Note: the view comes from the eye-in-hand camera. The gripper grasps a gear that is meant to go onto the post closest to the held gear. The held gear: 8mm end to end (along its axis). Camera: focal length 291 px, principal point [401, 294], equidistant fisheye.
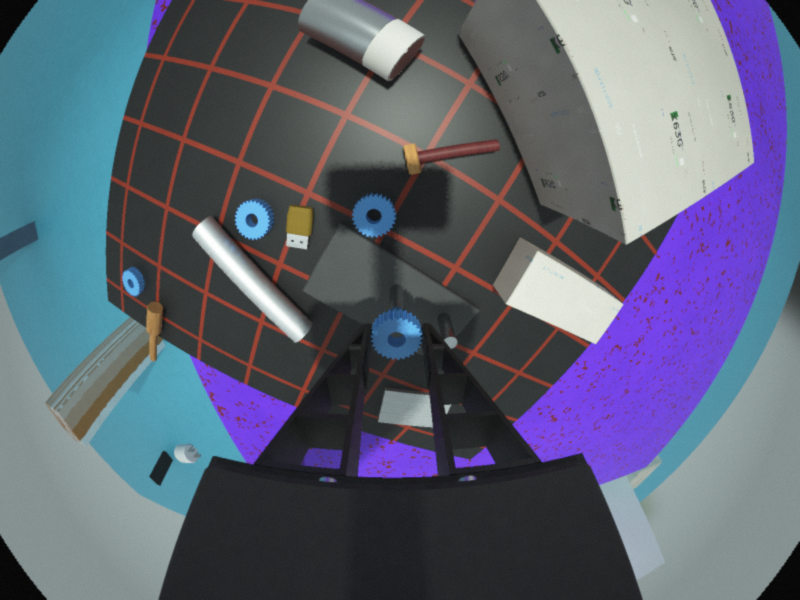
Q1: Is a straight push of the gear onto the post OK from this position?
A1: Yes. It's lined up and straight, so slide it straight on.

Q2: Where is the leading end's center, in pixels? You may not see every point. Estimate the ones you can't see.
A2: [396, 330]

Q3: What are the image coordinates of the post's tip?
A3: [396, 313]

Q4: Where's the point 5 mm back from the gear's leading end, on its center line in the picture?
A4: [396, 335]

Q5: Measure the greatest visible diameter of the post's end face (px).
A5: 16 px

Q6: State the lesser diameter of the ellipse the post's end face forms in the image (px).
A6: 14 px

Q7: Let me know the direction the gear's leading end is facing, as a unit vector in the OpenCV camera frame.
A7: [-0.02, -0.46, 0.89]

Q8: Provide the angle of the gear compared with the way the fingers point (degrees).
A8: 0°

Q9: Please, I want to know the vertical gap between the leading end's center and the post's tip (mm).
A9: 17.4 mm

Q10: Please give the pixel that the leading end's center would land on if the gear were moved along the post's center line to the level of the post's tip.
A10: [396, 313]
